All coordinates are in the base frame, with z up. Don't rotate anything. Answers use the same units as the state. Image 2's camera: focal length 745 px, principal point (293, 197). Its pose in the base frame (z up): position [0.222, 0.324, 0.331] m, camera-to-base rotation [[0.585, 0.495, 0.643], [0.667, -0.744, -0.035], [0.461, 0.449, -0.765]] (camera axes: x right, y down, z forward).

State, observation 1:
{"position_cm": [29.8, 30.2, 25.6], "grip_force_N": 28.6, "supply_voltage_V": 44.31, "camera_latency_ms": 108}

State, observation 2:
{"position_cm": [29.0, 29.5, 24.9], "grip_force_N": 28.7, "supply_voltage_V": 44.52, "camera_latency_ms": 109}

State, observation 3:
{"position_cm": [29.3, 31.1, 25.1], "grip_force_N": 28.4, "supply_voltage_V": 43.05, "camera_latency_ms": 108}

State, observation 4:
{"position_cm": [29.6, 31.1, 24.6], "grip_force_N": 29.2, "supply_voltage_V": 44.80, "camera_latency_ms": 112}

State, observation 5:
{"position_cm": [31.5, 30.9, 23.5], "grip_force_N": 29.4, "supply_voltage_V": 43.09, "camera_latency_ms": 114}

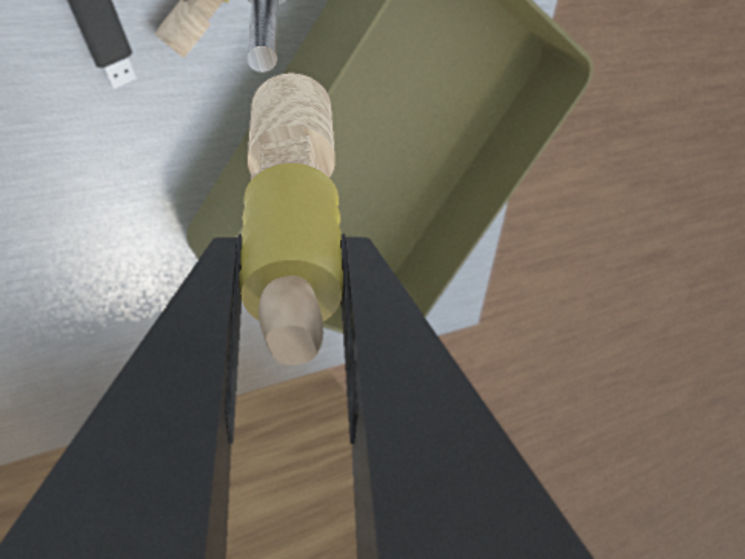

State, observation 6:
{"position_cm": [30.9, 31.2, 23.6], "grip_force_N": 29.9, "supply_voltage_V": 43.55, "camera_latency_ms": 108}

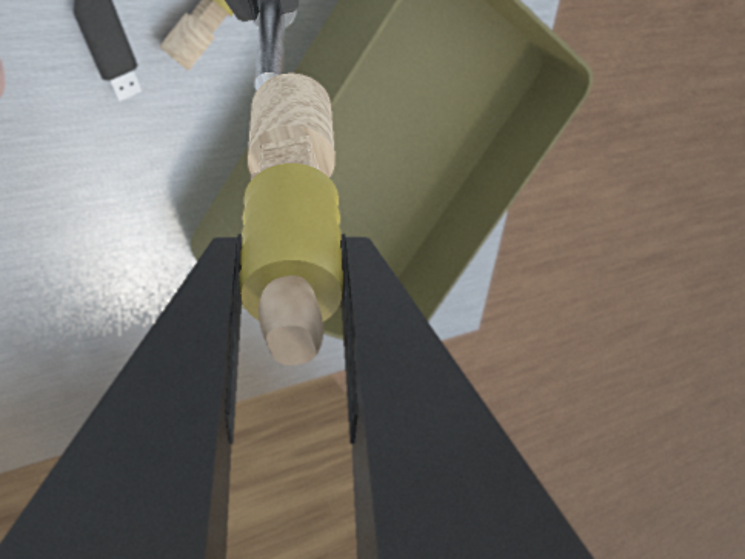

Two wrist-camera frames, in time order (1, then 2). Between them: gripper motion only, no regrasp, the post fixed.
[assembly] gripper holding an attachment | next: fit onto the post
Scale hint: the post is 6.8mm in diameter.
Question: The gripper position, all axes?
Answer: [30.9, 31.2, 23.6]
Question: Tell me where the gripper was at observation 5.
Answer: [31.5, 30.9, 23.5]
